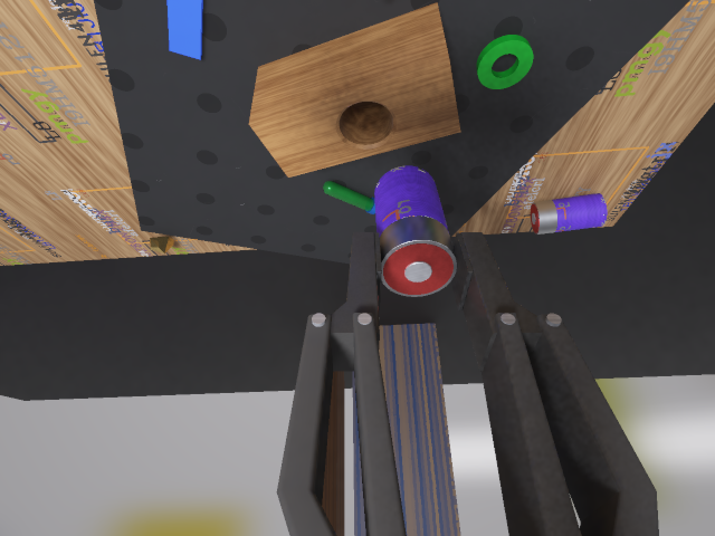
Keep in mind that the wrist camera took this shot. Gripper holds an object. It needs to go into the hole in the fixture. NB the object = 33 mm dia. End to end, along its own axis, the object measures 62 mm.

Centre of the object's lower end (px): (405, 193)
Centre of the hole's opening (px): (366, 126)
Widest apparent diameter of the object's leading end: 62 px
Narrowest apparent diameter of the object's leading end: 52 px
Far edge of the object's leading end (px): (406, 218)
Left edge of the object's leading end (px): (374, 196)
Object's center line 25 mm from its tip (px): (409, 220)
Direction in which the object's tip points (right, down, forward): [0.00, -0.67, 0.74]
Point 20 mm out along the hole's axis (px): (367, 150)
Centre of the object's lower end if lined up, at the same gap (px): (369, 201)
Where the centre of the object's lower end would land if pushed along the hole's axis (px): (397, 118)
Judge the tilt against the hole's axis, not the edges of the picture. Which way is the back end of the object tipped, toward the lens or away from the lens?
Toward the lens
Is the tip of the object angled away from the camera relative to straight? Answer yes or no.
yes
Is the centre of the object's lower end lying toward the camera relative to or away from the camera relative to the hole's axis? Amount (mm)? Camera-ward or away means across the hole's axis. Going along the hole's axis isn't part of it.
4.2 mm toward
